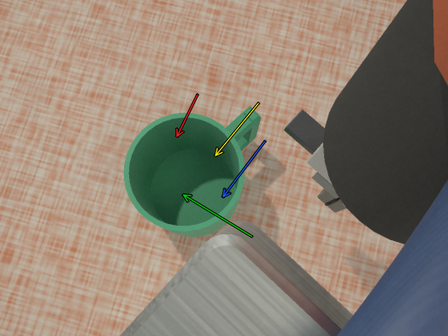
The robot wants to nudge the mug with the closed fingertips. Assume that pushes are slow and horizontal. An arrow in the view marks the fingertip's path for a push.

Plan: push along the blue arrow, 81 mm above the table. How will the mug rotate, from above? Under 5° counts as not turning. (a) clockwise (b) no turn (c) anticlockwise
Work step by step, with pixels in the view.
The push goes from (264, 141) to (223, 196).
In the view, it goes mostly down.
The center of mass is at (195, 178). Projected to the push's height, it's at (191, 166).
The push's line passes right of the center of mass.
Pushing down, right of the center of mass, turns it clockwise.
Answer: a
